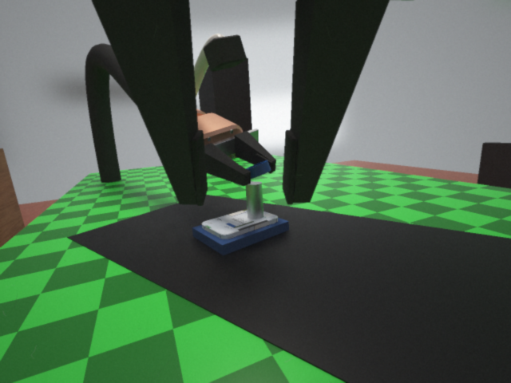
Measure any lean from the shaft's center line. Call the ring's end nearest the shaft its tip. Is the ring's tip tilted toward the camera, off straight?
Yes.
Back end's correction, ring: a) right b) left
a
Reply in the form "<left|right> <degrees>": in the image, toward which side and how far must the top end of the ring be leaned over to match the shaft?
right 18.0
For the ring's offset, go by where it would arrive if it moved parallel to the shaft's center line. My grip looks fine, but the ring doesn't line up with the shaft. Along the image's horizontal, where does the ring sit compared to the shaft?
To the right of it.
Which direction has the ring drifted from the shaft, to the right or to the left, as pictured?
It has drifted to the right.
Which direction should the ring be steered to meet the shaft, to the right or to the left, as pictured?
It should be steered to the left.
